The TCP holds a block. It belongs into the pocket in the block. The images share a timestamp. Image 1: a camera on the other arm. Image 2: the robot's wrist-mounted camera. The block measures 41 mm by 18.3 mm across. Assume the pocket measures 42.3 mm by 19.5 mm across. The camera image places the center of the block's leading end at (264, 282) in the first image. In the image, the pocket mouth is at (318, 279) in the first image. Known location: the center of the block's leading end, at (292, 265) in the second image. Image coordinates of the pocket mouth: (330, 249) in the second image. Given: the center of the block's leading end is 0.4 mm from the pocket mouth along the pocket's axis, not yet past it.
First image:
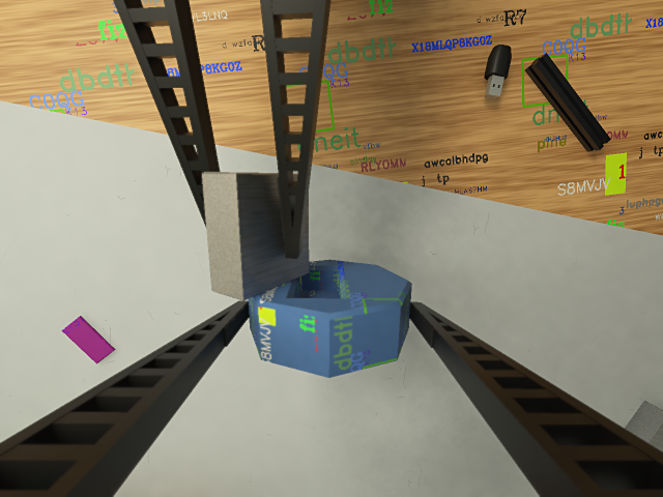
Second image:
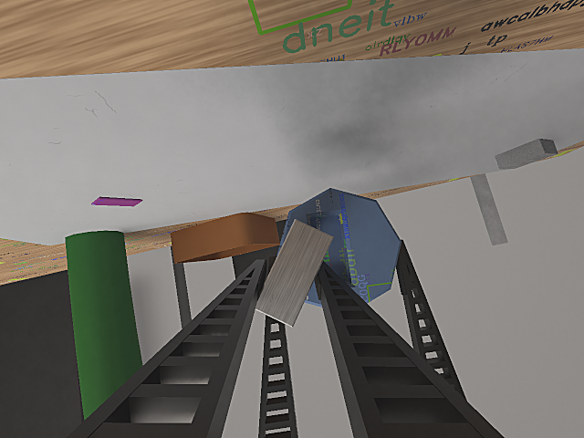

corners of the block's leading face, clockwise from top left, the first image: (213, 291), (280, 268), (307, 274), (243, 300)
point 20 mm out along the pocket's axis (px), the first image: (318, 236)
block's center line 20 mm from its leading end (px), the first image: (262, 237)
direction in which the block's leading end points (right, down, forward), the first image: [-0.01, 0.97, 0.23]
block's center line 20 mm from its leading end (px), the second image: (293, 267)
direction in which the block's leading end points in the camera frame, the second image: [-0.01, 0.10, 1.00]
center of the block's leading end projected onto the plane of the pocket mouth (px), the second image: (292, 265)
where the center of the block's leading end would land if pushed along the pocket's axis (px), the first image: (264, 283)

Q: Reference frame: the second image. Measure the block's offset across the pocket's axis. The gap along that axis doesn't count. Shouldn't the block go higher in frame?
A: Yes

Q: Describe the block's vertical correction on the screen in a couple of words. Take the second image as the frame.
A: Move it up

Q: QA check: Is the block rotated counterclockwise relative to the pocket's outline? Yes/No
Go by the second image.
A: No

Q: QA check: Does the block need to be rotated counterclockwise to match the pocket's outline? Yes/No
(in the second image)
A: Yes

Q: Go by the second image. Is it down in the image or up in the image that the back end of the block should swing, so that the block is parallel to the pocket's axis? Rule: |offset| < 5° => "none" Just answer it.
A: none

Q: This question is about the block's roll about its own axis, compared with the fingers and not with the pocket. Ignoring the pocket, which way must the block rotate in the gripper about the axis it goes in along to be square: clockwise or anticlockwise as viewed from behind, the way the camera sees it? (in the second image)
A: anticlockwise

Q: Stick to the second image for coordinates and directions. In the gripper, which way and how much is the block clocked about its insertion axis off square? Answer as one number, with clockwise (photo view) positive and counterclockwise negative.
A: 25°

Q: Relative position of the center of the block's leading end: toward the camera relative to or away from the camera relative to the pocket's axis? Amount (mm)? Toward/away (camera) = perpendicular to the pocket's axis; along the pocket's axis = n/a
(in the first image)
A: 2.8 mm toward
